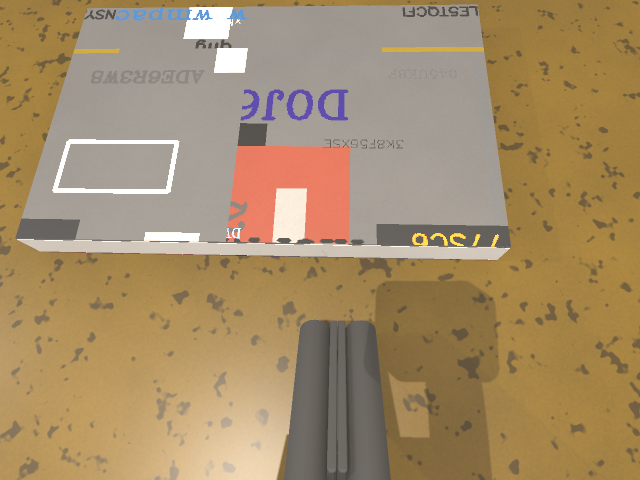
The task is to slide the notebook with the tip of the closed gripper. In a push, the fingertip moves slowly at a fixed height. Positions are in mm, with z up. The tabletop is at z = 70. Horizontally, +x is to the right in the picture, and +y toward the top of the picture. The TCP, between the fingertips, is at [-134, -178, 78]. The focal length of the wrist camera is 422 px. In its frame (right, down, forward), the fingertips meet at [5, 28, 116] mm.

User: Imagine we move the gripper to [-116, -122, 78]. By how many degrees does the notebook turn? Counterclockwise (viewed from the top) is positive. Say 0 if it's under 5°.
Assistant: 18

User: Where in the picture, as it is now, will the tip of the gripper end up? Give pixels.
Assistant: [390, 165]

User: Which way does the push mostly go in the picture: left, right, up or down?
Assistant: up

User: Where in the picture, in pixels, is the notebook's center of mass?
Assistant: [271, 121]

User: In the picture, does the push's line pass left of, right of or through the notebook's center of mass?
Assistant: Right of it
